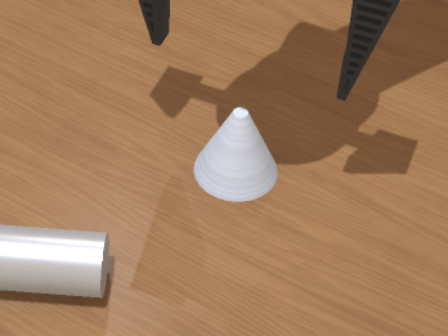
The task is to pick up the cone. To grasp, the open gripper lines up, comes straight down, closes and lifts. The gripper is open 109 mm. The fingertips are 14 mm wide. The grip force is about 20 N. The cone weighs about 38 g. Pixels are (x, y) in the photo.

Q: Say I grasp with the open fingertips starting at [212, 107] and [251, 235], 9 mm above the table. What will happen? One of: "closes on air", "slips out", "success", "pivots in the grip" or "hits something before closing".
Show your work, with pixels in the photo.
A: Way in: clear.
The fingers overlap it by 41 mm from their tips.
Width at the pads: 43 mm
Once gripped, the pads press on it about 25° from head-on.
Weight: about 38 g
Center of mass: [237, 153], 5 mm horizontally from the middle of where it's gripped
The pads can hold that.
Answer: success
